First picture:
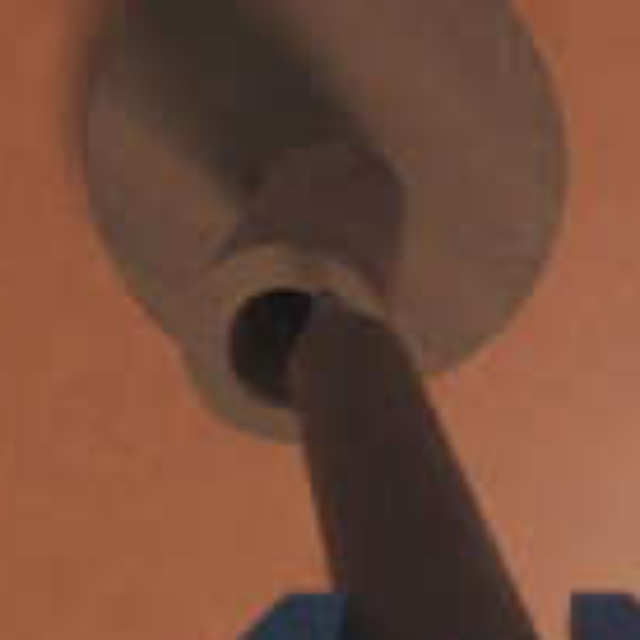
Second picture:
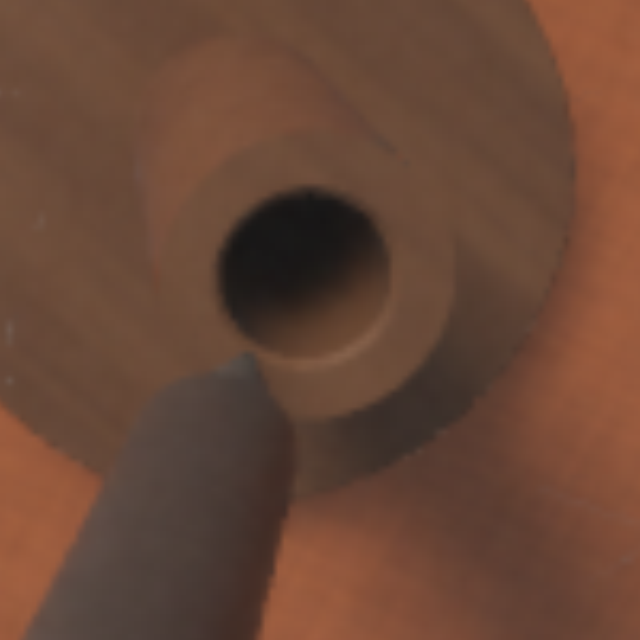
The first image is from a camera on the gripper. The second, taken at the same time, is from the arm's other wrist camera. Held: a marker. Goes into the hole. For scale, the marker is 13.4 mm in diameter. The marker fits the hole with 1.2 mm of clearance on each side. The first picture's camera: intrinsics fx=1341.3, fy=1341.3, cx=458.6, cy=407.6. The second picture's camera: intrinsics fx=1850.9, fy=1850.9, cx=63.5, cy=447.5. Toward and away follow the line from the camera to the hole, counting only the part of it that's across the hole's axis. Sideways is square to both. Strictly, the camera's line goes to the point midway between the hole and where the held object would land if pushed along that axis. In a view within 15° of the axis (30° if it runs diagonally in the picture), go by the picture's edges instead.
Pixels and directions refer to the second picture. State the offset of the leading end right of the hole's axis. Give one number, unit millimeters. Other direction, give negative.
-7.8
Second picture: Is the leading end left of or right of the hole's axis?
left
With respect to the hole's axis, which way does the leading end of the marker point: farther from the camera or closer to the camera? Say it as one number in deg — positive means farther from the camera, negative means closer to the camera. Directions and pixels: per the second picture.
5
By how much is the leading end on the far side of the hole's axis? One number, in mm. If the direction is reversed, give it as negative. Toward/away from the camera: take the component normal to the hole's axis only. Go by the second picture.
4.8
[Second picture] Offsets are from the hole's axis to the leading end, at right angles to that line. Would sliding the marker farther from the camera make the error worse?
Yes
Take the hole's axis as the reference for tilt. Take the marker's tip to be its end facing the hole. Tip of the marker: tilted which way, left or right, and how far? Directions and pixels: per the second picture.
10° to the right
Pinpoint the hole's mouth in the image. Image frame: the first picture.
(285, 347)
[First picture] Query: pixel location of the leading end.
(323, 291)
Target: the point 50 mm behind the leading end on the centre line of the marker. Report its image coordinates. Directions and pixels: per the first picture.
(376, 453)
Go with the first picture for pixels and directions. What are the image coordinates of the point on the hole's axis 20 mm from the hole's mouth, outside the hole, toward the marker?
(264, 403)
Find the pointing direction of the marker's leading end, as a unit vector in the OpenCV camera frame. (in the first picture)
[-0.19, -0.38, 0.91]
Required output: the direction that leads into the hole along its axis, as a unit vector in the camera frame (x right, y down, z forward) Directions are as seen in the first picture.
[0.00, -0.37, 0.93]
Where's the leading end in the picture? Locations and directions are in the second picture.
(248, 359)
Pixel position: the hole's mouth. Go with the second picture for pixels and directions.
(307, 279)
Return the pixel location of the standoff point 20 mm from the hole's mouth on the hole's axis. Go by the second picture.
(338, 340)
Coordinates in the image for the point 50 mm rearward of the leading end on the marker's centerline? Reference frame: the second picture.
(177, 553)
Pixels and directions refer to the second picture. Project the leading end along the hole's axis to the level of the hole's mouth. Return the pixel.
(248, 358)
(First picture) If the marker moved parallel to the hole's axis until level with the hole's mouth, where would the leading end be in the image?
(323, 291)
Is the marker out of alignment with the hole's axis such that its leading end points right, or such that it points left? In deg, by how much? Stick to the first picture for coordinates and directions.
left, 11 degrees
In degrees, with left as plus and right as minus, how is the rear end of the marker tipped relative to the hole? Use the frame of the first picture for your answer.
-11°
